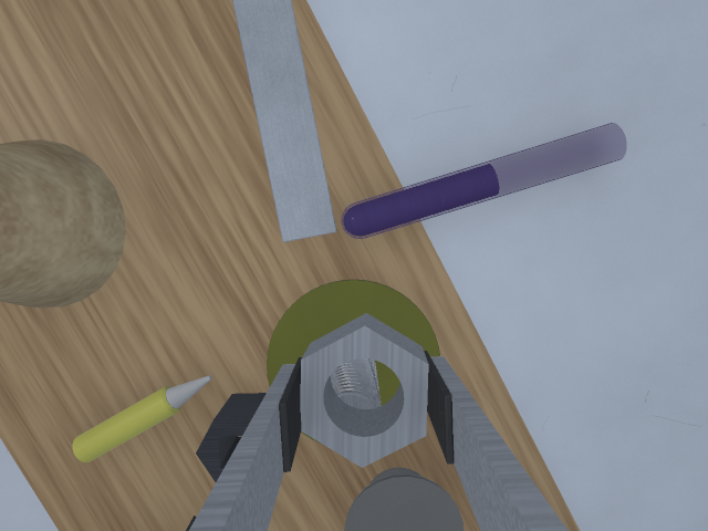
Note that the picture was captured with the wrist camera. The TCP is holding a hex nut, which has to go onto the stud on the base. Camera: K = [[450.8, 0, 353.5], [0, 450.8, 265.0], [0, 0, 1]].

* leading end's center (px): (365, 375)
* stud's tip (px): (350, 424)
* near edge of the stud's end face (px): (349, 395)
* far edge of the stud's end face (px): (350, 453)
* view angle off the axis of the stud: 25 deg
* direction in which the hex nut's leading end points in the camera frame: [0.05, -0.09, 0.99]

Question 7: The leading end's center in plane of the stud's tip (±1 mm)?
yes
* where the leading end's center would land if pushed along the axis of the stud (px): (365, 374)

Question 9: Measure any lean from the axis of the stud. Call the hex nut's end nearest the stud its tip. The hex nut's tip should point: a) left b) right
a

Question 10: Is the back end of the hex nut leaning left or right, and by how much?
Left, 3°

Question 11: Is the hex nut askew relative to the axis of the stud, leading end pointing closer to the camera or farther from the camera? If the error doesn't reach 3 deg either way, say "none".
none

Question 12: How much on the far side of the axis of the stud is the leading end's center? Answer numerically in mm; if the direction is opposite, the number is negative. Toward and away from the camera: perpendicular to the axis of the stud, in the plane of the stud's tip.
-15
